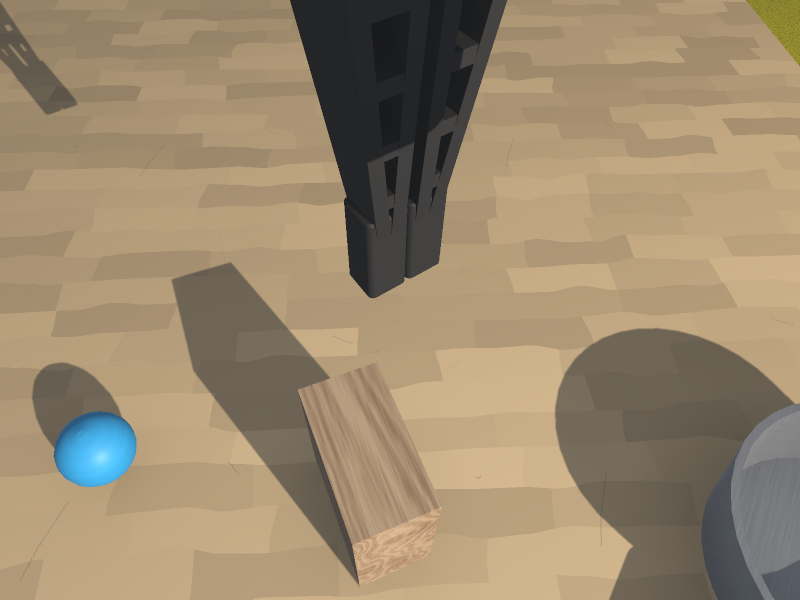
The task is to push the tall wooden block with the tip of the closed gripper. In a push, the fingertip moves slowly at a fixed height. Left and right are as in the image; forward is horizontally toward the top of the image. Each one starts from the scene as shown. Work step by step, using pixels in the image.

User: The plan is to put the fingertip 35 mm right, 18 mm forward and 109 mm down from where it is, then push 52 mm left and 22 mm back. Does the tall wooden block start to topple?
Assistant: Center of mass: (368, 478)
Path: (477, 405) to (346, 455)
The push is 70 mm up, and the edge of the base is 17 mm past the center of mass.
Tipping takes table friction over about 0.2, and most tables have more.
Answer: Yes.

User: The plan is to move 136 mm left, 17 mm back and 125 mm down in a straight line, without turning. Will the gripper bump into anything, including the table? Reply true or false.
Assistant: Path of the gripper's tip: (394, 267) to (37, 502)
Height above the table: 179 mm to 54 mm
Nothing is in the way.
Answer: false
